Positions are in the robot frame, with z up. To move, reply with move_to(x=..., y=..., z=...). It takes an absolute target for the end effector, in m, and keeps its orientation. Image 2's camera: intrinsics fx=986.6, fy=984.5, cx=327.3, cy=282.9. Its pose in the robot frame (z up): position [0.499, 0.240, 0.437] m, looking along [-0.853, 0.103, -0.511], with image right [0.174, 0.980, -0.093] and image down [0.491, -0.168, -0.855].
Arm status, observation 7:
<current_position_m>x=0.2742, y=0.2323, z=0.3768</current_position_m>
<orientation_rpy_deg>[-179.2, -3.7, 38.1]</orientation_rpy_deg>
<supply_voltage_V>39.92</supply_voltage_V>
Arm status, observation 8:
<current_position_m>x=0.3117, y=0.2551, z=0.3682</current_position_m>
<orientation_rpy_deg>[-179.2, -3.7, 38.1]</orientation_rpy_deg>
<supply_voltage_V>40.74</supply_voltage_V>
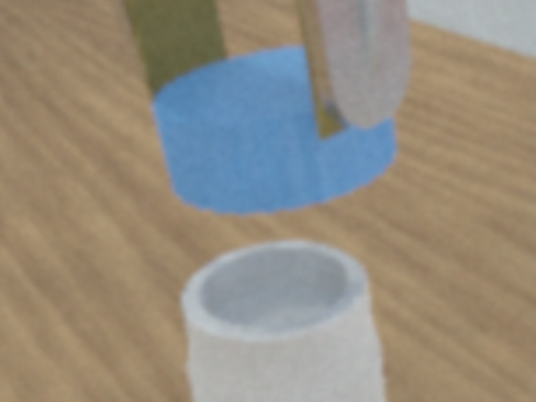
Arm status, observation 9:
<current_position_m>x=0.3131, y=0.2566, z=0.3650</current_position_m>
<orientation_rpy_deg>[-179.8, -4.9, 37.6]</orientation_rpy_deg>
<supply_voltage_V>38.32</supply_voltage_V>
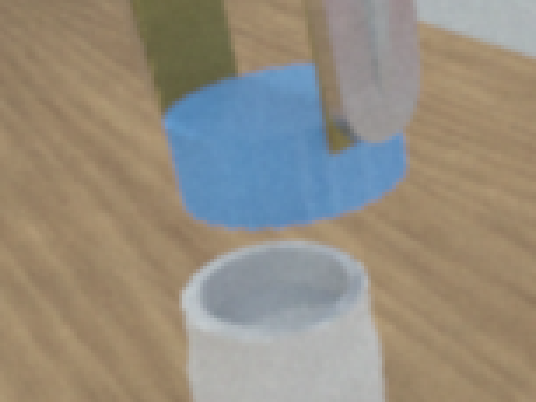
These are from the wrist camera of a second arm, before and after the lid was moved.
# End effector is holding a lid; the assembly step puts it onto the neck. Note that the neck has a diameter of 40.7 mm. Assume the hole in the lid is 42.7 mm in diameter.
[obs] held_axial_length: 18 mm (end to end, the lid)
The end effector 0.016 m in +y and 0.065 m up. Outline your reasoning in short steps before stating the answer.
Now at x=0.3131, y=0.2566, z=0.3650
Move by x=0.0000, y=0.0160, z=0.0650
x: 0.3131 + 0.0000 = 0.3131
y: 0.2566 + 0.0160 = 0.2726
z: 0.3650 + 0.0650 = 0.4300
Answer: move_to(x=0.3131, y=0.2726, z=0.4300)
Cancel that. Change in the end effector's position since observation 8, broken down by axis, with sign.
x=0.0014, y=0.0015, z=-0.0032
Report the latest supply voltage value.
38.32 V
